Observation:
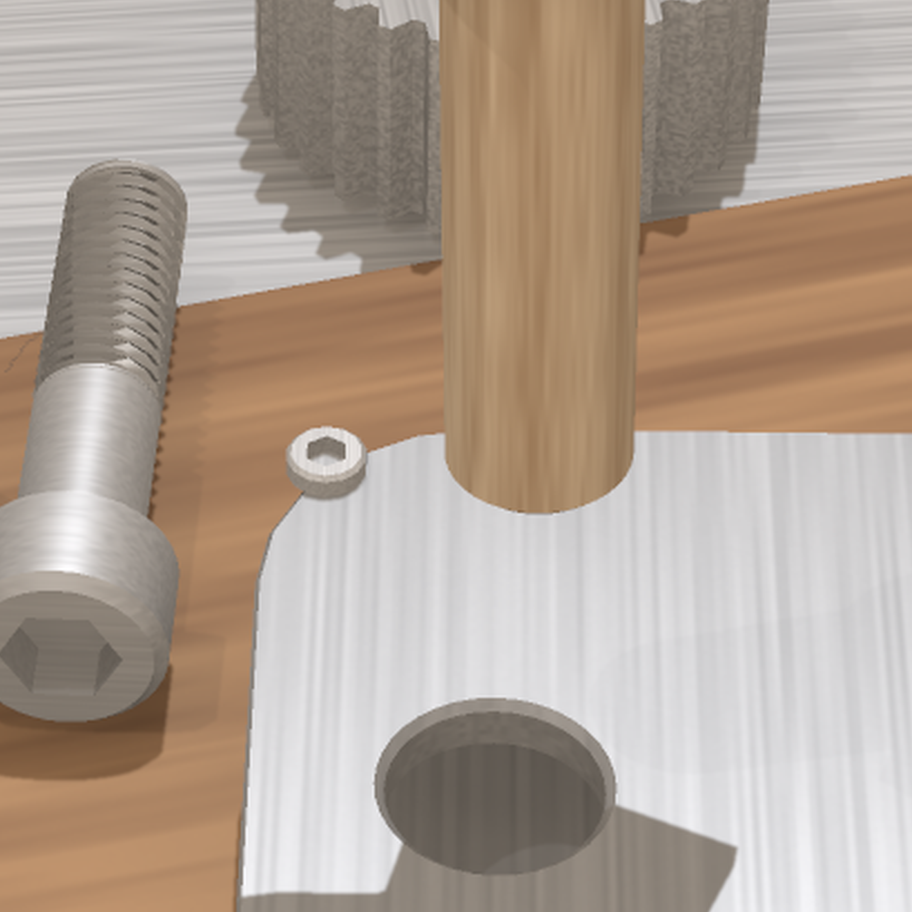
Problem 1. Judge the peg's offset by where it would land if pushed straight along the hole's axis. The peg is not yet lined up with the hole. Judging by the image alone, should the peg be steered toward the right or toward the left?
Toward the left

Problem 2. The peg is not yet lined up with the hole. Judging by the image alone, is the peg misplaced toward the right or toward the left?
Toward the right

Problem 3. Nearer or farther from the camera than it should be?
farther

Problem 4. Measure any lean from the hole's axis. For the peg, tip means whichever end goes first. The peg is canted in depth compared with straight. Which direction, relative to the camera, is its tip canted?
Toward the camera
